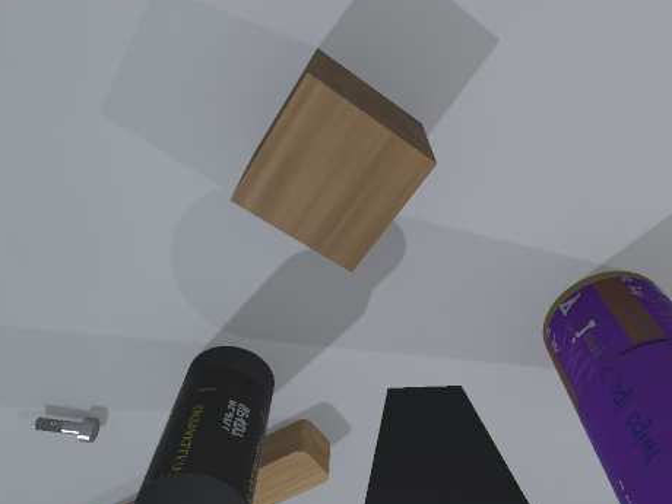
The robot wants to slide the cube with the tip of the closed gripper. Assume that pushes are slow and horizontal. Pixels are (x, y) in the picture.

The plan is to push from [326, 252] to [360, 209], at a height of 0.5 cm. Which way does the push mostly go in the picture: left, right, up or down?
up

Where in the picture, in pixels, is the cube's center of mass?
[334, 158]

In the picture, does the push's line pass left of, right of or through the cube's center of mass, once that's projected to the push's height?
Right of it

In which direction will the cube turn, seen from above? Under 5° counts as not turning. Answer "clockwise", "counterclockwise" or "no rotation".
counterclockwise
